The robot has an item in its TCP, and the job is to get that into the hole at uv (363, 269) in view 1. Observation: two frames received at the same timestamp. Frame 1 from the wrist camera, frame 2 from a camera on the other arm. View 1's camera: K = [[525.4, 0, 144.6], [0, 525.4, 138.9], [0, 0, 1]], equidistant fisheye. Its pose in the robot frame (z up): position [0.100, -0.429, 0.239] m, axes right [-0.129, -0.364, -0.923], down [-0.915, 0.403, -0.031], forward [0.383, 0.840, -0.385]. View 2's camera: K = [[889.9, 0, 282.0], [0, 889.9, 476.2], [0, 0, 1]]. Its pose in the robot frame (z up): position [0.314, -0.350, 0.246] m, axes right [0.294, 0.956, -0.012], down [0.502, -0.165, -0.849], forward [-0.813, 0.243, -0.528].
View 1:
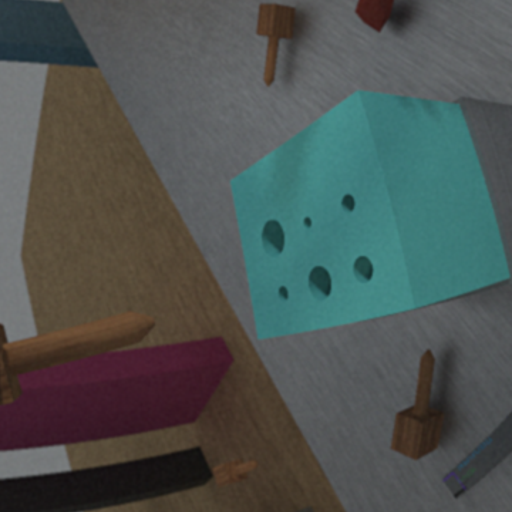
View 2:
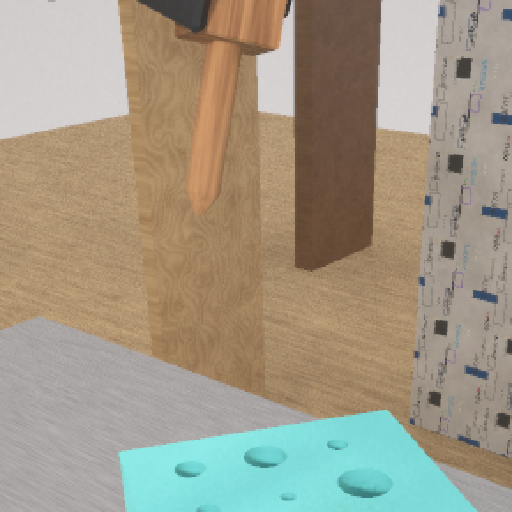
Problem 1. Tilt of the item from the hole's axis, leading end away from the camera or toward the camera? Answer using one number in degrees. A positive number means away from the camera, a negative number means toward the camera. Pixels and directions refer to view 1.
-14
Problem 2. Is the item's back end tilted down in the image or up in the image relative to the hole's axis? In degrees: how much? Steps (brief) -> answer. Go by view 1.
Leading end at [153, 321]
30 mm back along its center line: [35, 353]
If it were straight, that would be at [33, 331]
The difference has a component of 23.3 px down in the image
At about 4.17 px/mm, that's 23.3 / 4.17 = 5.6 mm
Its back end leans asin(5.6 / 30) = 11° that way, so its leading end points up in the image
Answer: 11° down
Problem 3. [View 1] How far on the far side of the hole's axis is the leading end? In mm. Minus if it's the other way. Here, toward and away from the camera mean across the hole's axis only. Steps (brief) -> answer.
View 1: leading end at [153, 321], hole at [363, 269]
View 2: leading end at [199, 214], hole at [190, 469]
Let g be the gap along the axis, d the offset away from view 1's camera, and s the offset downward in view 1
s ≈ 5.7 mm
In view 1 it looks 51.3 mm out along the axis: 0.7 g + 0.72 d - 0.02 s = 51.3
In view 2 it looks 6.9 mm across the axis (right is positive): 1.0 d - 0.09 s = 6.9
Solving: g = 65.8 mm, d = 7.4 mm
Answer: 7.4
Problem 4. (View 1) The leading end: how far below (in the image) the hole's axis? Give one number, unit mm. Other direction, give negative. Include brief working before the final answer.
Leading end at [153, 321], hole at [363, 269]
Gap along the axis ≈ 66.0 mm
Pushed straight in, it lands at [349, 290]
Its miss has a component of 18.4 px down in the image
Scale that way ≈ 3.23 px/mm
Offset = 18.4 / 3.23 = 5.7 mm
Answer: 5.7
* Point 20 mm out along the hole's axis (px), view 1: [313, 277]
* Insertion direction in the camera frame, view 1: [0.92, 0.03, 0.38]
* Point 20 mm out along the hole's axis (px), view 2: [184, 402]
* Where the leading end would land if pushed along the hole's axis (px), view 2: [214, 455]
